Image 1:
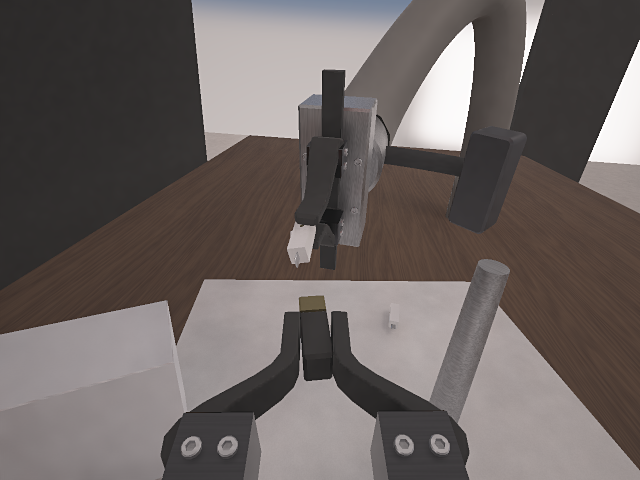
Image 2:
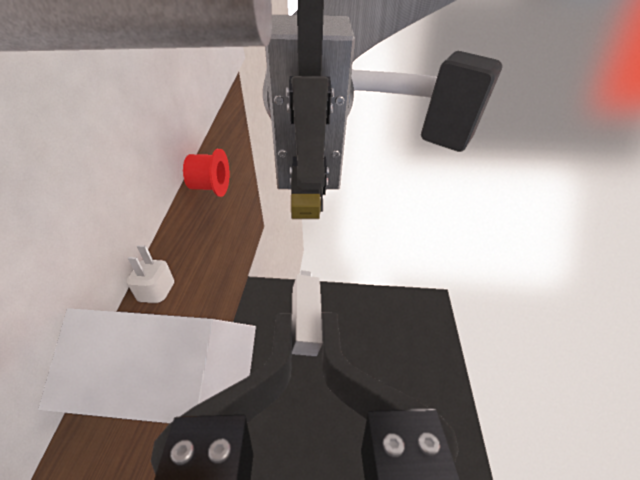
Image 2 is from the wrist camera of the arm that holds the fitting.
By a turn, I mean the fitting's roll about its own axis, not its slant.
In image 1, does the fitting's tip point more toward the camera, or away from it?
Toward

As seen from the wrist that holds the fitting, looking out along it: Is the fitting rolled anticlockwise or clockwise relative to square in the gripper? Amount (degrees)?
Clockwise, 13 degrees
